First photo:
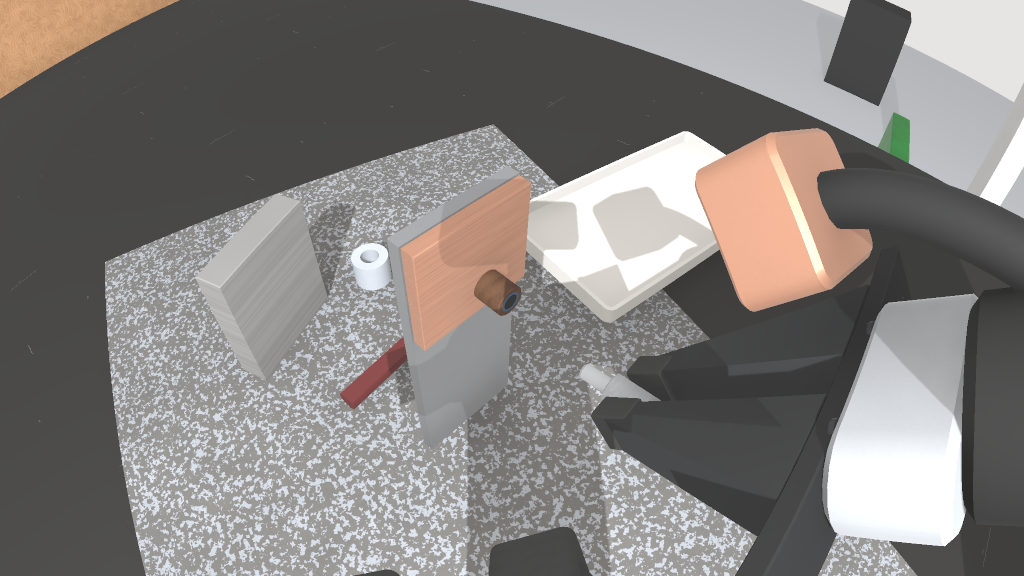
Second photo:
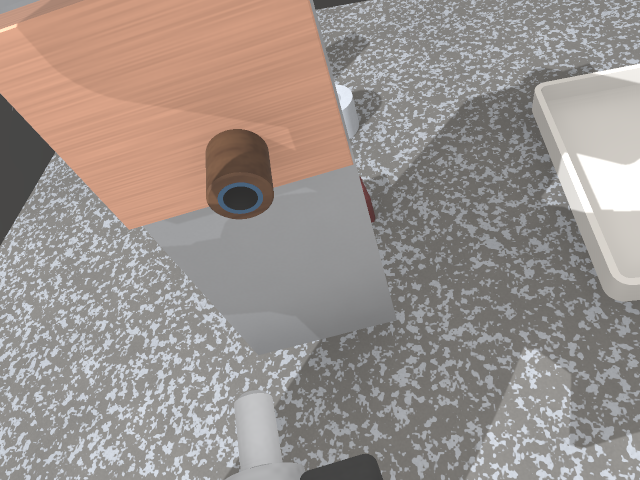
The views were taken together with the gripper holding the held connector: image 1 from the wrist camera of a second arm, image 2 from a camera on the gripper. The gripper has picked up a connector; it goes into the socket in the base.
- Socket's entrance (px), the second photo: [240, 198]
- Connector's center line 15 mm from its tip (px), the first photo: [620, 394]
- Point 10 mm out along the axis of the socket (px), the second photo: [243, 241]

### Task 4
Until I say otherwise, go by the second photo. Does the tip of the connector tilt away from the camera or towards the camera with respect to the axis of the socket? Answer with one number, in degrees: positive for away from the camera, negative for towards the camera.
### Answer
1
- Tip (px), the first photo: [582, 369]

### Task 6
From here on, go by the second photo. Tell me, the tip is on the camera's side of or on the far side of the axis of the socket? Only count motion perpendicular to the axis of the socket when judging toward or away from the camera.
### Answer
Far side

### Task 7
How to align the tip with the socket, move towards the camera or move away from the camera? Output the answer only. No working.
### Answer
Towards
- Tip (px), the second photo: [252, 395]
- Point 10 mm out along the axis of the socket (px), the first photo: [531, 317]
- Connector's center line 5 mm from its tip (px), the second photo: [257, 430]

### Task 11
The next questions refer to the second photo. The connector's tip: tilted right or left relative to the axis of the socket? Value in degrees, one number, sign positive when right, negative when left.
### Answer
-3

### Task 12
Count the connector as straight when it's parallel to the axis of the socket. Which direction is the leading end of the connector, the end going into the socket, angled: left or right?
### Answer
left
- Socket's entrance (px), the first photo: [510, 301]
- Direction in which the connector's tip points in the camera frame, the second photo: [-0.21, -0.76, 0.62]
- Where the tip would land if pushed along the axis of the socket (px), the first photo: [506, 312]
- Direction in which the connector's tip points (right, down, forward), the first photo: [-0.77, -0.49, 0.41]
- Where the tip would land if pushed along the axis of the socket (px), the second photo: [240, 215]

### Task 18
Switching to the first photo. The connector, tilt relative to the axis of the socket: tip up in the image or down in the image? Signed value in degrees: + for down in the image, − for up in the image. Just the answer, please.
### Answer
3

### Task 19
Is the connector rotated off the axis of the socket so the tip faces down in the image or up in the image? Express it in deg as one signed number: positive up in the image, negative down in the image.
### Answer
-3

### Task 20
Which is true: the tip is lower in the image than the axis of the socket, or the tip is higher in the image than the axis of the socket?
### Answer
Lower
